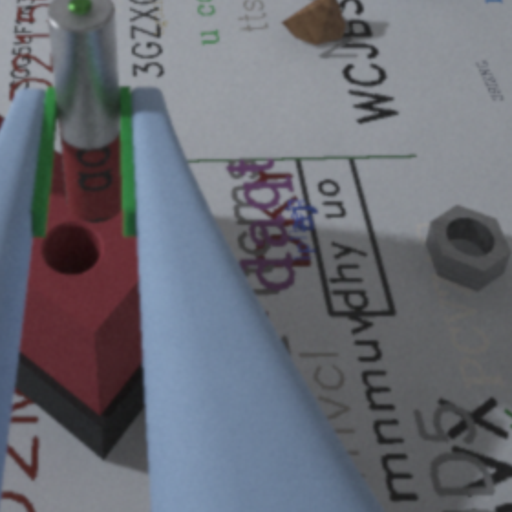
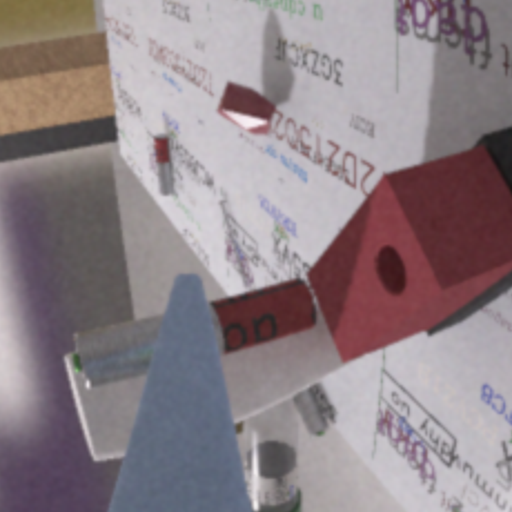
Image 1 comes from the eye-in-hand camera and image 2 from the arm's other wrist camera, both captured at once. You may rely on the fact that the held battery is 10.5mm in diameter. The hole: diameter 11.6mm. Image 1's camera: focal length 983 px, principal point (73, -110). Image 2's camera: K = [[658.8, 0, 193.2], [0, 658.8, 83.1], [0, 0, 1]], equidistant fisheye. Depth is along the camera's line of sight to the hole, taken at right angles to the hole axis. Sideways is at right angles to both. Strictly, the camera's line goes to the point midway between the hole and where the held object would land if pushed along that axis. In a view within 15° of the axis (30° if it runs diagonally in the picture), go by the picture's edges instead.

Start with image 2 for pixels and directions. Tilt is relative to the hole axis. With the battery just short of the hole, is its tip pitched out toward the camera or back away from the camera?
Out toward the camera
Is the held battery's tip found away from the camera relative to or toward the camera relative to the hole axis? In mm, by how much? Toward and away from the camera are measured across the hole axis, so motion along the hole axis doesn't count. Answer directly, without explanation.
toward, 10.4 mm
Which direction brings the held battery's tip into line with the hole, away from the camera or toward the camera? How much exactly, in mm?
away, 10.4 mm
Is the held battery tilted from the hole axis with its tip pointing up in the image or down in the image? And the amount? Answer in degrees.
down, 1°
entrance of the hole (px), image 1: (72, 248)
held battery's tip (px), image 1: (95, 200)
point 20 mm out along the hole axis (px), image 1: (67, 183)
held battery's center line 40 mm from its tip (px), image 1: (82, 28)
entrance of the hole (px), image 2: (390, 269)
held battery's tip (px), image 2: (306, 302)
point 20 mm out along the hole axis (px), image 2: (312, 295)
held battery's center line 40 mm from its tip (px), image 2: (102, 356)
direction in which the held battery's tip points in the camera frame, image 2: [0.95, -0.17, 0.27]
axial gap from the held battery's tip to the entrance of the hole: 26.2 mm
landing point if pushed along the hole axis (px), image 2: (415, 265)
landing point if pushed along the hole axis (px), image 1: (101, 287)
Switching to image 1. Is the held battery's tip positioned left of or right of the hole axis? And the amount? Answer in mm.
right, 5.1 mm
